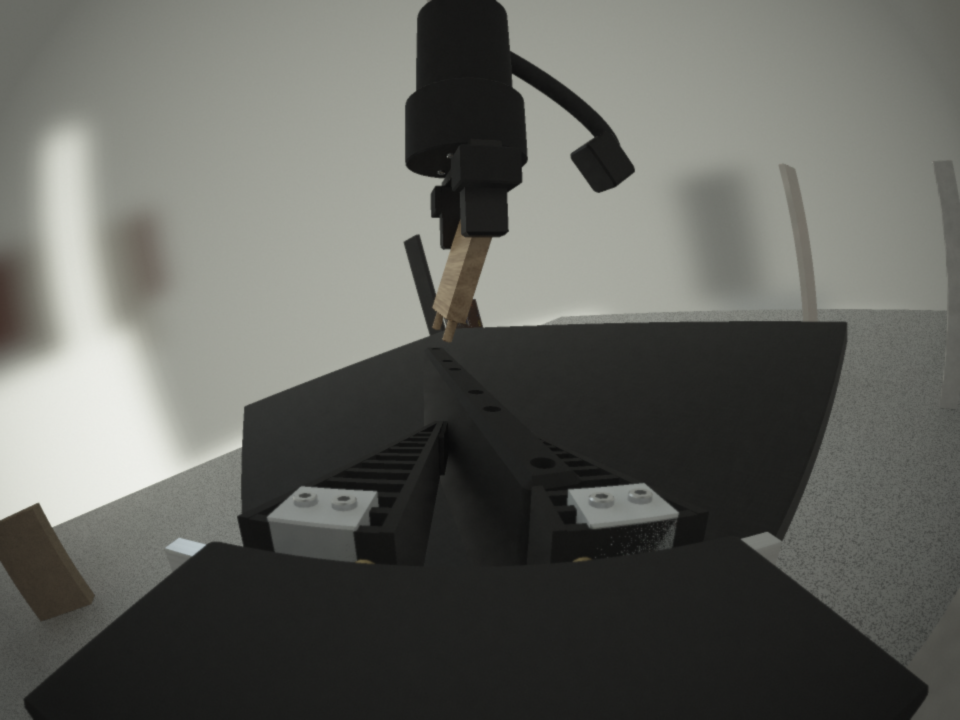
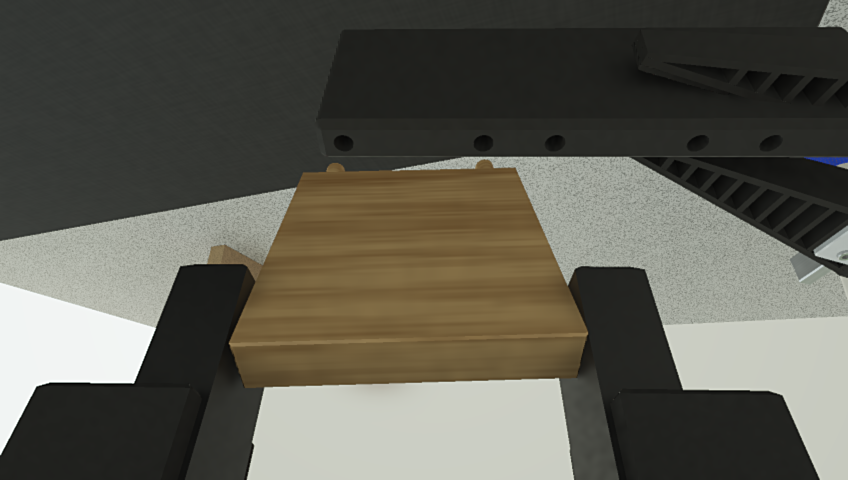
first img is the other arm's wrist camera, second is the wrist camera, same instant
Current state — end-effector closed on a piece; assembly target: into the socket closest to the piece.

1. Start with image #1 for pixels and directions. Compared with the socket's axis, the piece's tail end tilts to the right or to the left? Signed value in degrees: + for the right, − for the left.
16.0
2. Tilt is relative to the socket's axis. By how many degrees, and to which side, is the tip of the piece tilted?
16.0° to the left
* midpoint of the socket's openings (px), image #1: x=440, y=354
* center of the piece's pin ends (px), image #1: x=440, y=334
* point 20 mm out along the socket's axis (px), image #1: x=441, y=321
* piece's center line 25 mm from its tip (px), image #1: x=453, y=295
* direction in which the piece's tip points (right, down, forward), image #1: [-0.30, 0.94, 0.15]
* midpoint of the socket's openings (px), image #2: x=413, y=143
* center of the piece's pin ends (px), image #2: x=410, y=168
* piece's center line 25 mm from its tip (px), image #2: x=410, y=209
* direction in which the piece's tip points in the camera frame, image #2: [-0.02, -0.55, 0.84]
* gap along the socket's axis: 1.19 cm
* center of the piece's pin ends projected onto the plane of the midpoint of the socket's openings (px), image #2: x=411, y=143
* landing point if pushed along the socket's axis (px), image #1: x=440, y=354
